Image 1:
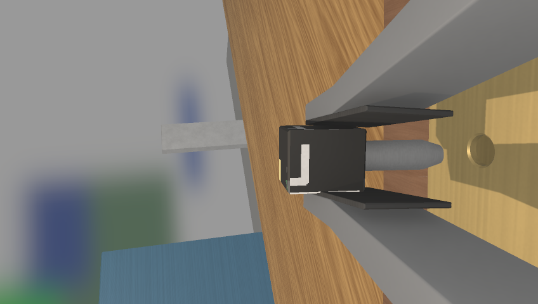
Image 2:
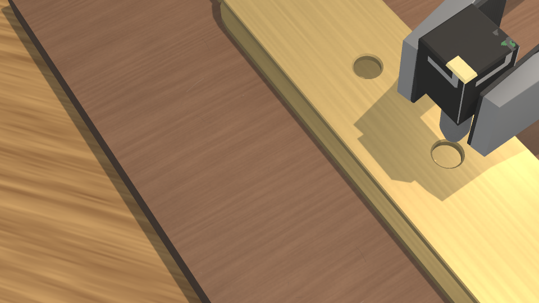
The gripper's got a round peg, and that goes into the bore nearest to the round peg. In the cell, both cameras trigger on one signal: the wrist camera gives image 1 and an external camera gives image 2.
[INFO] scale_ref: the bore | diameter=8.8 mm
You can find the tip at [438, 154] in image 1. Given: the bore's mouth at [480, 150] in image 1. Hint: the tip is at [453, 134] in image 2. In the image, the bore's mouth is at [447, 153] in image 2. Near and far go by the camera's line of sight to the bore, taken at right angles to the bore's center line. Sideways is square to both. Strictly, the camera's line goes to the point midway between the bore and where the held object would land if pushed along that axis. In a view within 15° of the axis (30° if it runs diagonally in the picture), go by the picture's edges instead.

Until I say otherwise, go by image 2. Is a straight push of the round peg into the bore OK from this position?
No. Tilt the round peg's rear end 5° right and 4° away from the camera, pivoting on its tip. Shift the round peg 1 mm away from the camera. Then guide it straight in.
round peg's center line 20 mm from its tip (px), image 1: [369, 155]
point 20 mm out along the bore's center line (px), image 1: [417, 156]
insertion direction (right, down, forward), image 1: [0.97, -0.08, 0.22]
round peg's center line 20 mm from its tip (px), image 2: [459, 96]
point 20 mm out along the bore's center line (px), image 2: [461, 117]
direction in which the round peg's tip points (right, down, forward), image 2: [0.14, 0.46, 0.88]
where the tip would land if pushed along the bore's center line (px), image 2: [445, 156]
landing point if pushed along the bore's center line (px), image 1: [477, 150]
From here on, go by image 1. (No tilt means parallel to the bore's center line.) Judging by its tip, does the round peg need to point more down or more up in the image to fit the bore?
up
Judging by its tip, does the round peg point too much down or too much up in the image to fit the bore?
down
